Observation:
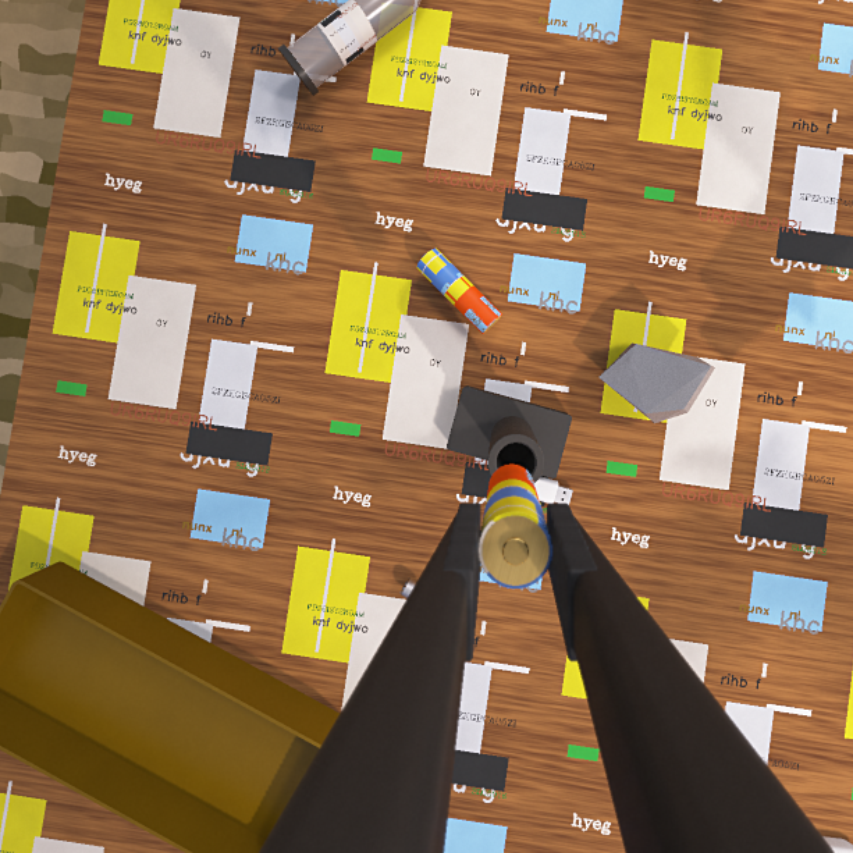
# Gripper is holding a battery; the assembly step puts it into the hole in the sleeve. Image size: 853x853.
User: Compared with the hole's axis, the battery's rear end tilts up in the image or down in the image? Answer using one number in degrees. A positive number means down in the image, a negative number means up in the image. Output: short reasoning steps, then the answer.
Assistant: Tip at (511, 487)
50 mm back along its center line: (513, 525)
If it were straight, that would be at (515, 535)
The difference has a component of 10.0 px up in the image
At about 3.05 px/mm, that's 10.0 / 3.05 = 3.3 mm
Its rear end leans asin(3.3 / 50) = 4° that way, so its tip points down in the image
Final answer: -4

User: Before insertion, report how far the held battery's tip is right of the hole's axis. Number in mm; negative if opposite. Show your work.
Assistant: Tip at (511, 487), hole at (515, 462)
Gap along the axis ≈ 35.4 mm
Pushed straight in, it lands at (509, 466)
Its miss has a component of 6.0 px left
Scale that way ≈ 1.82 px/mm
Offset = 6.0 / 1.82 = 3.3 mm
Final answer: -3.3

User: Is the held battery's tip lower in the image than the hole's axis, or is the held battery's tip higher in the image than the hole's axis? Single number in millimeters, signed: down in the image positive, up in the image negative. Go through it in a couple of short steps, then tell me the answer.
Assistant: Tip at (511, 487), hole at (515, 462)
Gap along the axis ≈ 35.4 mm
Pushed straight in, it lands at (509, 466)
Its miss has a component of 4.2 px down in the image
Scale that way ≈ 1.84 px/mm
Offset = 4.2 / 1.84 = 2.3 mm
Final answer: 2.3

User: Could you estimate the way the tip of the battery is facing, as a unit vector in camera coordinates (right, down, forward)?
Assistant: [0.02, 0.09, 1.00]

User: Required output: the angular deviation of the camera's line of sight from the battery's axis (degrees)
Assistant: 14°

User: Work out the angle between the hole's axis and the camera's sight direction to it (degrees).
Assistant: 14°

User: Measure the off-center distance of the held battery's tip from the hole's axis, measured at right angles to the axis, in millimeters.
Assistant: 4.0 mm

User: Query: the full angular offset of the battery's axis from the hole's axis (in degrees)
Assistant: 4°
